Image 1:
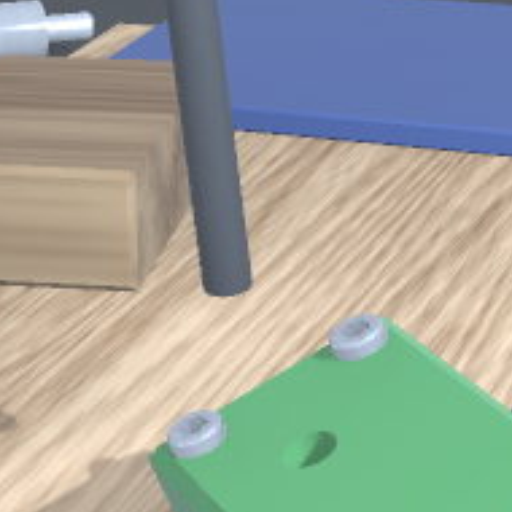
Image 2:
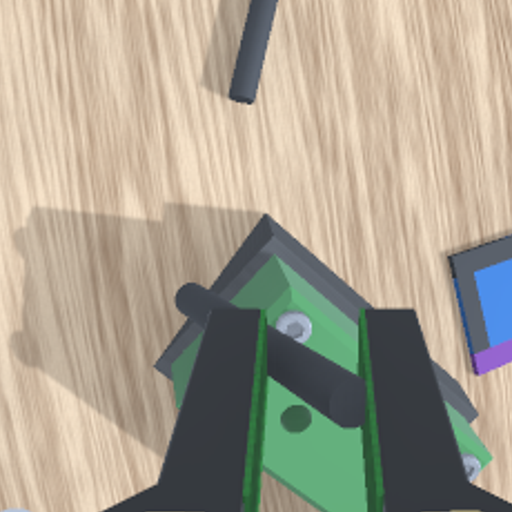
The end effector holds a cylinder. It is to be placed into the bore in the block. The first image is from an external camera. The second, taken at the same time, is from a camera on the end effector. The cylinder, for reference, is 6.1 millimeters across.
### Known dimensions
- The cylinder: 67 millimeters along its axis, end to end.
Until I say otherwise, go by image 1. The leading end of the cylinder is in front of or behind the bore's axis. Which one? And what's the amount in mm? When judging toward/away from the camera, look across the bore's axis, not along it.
behind, 35 mm

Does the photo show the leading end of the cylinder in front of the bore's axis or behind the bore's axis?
behind

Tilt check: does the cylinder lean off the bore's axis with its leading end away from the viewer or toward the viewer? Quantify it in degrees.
0°

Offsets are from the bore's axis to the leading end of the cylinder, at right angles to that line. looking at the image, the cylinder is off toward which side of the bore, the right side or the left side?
the left side

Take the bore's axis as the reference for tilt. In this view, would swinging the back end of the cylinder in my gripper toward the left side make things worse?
No

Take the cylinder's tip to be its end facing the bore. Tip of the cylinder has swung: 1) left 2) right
1
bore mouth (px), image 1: (309, 449)
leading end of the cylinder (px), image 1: (227, 285)
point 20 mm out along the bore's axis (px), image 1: (243, 304)
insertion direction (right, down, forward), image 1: [0.37, 0.83, 0.43]
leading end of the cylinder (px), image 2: (191, 299)
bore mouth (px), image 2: (296, 419)
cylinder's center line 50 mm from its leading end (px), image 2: (297, 368)
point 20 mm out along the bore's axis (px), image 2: (315, 469)
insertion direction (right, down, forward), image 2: [-0.19, -0.33, 0.92]
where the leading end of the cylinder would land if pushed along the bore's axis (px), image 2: (189, 290)
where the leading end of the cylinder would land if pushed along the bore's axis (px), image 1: (242, 317)

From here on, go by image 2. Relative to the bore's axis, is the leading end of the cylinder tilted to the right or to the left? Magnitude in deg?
left, 14°

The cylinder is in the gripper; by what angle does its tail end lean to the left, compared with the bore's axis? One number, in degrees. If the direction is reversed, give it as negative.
-14

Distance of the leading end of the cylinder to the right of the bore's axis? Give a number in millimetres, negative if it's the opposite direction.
-13
